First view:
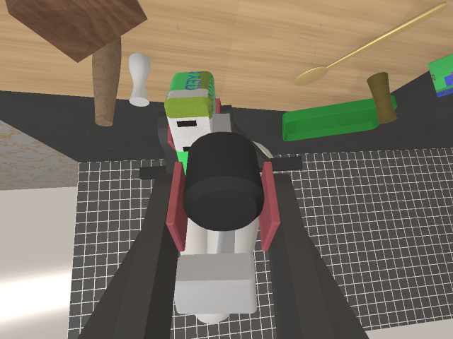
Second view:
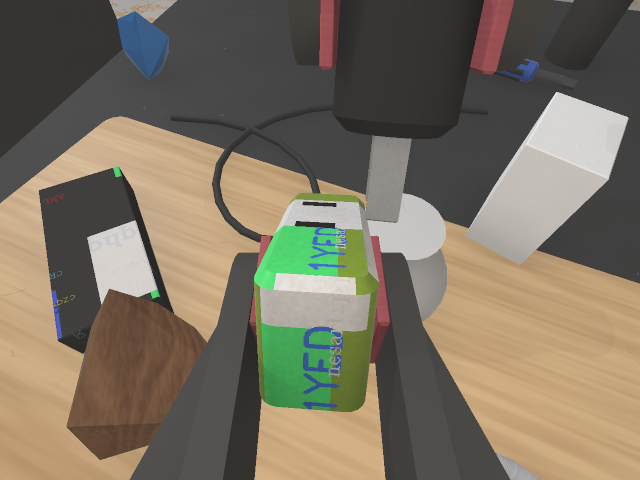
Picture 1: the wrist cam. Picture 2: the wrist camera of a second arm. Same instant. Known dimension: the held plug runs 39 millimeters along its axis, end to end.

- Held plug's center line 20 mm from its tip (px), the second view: (393, 109)
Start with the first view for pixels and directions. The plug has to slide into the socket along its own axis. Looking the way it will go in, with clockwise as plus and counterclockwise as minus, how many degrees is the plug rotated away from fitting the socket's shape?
+4°
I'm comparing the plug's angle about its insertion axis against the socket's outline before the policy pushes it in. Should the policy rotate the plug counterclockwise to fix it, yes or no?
Yes.
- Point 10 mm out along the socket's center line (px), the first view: (186, 153)
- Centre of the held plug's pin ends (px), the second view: (379, 210)
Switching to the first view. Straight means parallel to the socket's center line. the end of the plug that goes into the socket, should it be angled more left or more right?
right
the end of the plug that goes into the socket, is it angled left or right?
left
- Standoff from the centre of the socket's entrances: 0.2 mm
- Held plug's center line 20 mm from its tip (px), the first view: (222, 164)
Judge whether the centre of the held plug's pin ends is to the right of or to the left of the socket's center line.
Right
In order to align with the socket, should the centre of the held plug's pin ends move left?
Yes
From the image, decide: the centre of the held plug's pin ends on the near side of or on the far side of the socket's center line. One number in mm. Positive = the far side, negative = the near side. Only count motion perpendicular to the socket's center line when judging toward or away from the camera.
-5.7
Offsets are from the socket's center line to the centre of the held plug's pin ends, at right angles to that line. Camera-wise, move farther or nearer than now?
Farther
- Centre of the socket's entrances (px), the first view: (189, 136)
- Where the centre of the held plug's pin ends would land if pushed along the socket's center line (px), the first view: (221, 128)
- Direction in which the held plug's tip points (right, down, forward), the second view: [-0.06, 0.91, 0.41]
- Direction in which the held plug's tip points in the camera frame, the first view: [-0.04, -0.71, 0.70]
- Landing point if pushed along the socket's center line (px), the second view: (379, 211)
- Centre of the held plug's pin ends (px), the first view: (221, 128)
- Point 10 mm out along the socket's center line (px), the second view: (319, 164)
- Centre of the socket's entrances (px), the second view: (317, 213)
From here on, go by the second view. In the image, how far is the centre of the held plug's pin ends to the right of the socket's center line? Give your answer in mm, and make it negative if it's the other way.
12.9
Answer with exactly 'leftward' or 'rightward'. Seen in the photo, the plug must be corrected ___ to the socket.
leftward
